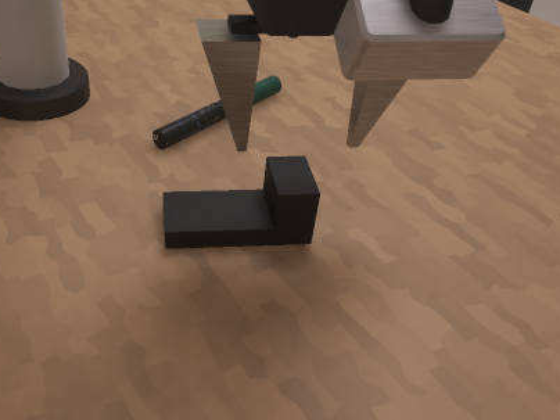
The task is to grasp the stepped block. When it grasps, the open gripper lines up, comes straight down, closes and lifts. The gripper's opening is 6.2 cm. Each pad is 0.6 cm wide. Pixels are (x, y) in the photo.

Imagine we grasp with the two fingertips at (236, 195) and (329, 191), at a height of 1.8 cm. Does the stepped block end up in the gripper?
Yes
